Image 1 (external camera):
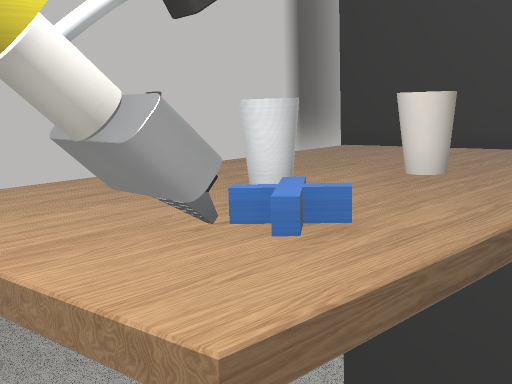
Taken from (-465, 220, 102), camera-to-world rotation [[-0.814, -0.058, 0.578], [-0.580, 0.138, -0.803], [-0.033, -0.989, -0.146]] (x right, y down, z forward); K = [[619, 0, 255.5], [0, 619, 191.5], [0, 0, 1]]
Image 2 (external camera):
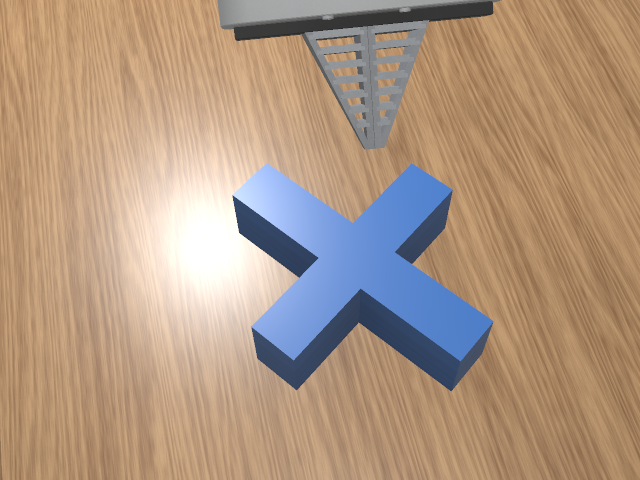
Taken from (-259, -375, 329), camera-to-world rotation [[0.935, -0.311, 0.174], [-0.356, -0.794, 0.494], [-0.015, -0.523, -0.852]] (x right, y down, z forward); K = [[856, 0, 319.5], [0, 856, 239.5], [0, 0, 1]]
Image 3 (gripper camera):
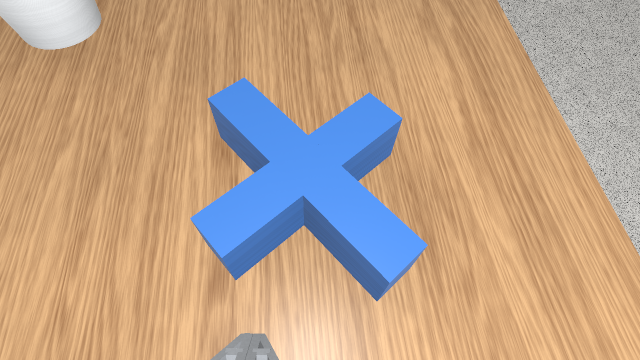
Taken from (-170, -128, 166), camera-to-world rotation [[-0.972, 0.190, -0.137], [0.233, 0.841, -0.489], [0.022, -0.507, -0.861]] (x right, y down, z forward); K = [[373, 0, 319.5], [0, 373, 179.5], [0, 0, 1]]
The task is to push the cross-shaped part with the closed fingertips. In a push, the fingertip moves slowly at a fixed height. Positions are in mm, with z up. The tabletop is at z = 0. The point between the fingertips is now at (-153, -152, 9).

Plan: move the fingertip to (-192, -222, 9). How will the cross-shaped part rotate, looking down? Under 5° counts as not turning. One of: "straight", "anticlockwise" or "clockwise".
straight
